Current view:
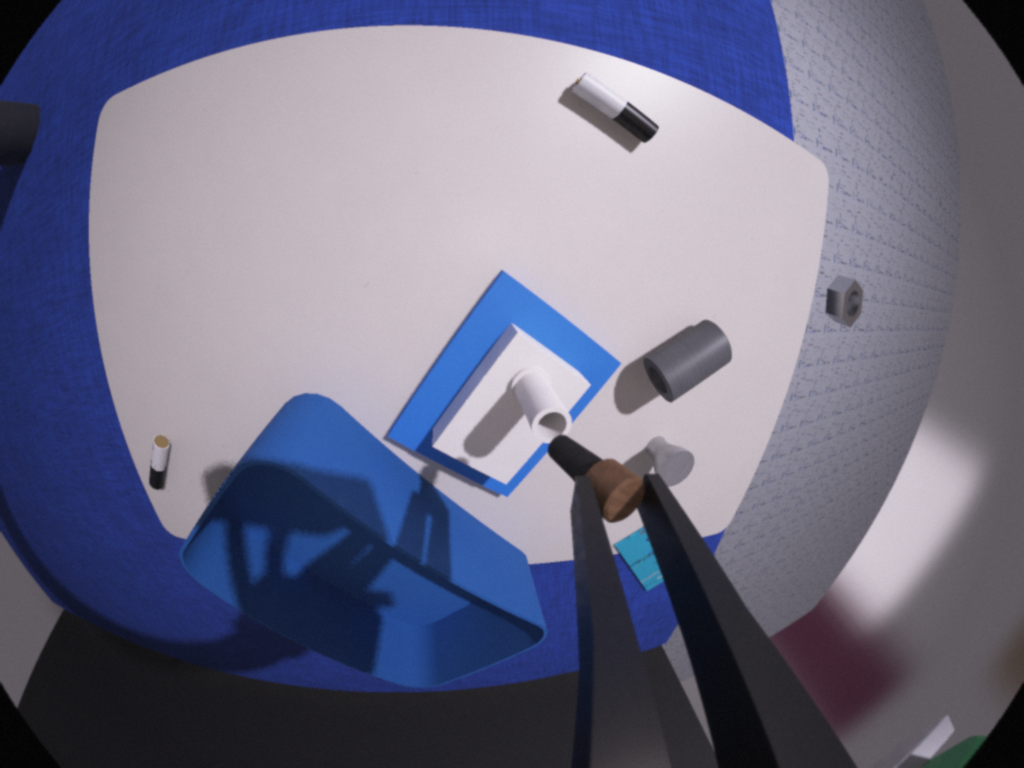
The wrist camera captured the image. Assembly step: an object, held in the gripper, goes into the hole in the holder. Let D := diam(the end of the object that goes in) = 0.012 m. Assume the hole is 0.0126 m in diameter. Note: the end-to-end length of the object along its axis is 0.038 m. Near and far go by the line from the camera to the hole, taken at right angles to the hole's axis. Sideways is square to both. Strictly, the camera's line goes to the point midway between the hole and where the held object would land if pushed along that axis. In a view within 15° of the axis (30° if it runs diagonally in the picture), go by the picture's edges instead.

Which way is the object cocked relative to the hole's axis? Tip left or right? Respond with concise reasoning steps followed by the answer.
Tip at (558, 446)
30 mm back along its center line: (610, 488)
If it were straight, that would be at (585, 498)
The difference has a component of 26.8 px right
At about 3.22 px/mm, that's 26.8 / 3.22 = 8.3 mm
Its tail end leans asin(8.3 / 30) = 16° that way, so its tip points left
=> Left
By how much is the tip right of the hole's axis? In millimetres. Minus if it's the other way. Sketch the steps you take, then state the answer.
Tip at (558, 446), hole at (552, 425)
Gap along the axis ≈ 15.4 mm
Pushed straight in, it lands at (548, 426)
Its miss has a component of 3.6 px left
Scale that way ≈ 2.45 px/mm
Offset = 3.6 / 2.45 = 1.5 mm
=> -1.5
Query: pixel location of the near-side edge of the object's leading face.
(554, 437)
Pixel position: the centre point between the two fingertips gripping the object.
(613, 489)
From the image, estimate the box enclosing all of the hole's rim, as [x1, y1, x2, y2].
[537, 412, 566, 438]
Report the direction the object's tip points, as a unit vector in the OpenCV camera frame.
[-0.45, -0.32, 0.83]
